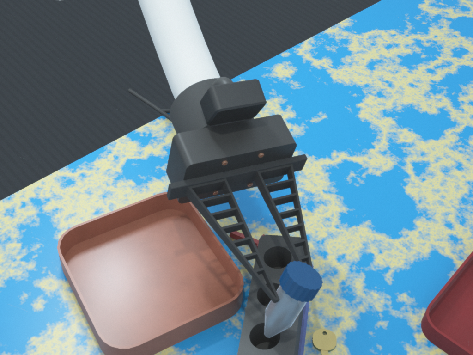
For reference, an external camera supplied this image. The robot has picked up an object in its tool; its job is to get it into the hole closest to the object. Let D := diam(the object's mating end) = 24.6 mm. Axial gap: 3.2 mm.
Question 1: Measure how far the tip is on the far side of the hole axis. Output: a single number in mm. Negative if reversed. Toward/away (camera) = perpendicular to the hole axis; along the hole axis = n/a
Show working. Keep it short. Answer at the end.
Tip at [267, 334], hole at [264, 335]
Gap along the axis ≈ 3.2 mm
Pushed straight in, it lands at [267, 337]
Its miss has a component of 1.3 px closer to the camera
Scale that way ≈ 1.07 px/mm
Offset = 1.3 / 1.07 = 1.2 mm
=> -1.2
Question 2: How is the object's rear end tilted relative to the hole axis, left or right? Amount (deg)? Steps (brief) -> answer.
Tip at [267, 334]
50 mm back along its center line: [293, 292]
If it were straight, that would be at [264, 299]
The difference has a component of 30.4 px right
At about 1.29 px/mm, that's 30.4 / 1.29 = 23.6 mm
Its rear end leans asin(23.6 / 50) = 28° that way, so its tip points left
=> Right, 28°
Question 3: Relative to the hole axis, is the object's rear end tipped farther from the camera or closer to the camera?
Farther
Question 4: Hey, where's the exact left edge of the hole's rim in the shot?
[249, 337]
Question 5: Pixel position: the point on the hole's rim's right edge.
[280, 334]
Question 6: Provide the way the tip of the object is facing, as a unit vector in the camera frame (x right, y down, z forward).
[-0.39, 0.78, 0.50]
